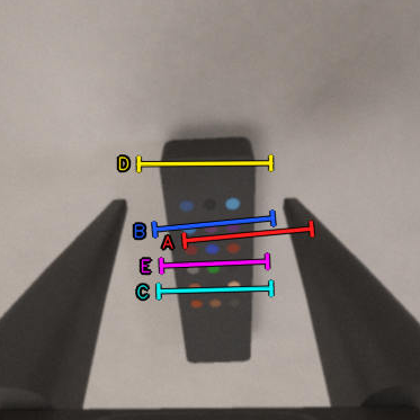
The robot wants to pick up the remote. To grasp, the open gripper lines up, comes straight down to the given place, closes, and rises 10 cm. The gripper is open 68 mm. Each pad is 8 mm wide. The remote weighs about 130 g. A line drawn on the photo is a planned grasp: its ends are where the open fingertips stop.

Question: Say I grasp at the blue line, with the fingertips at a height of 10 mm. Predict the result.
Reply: It's held firmly, and lifts cleanly.
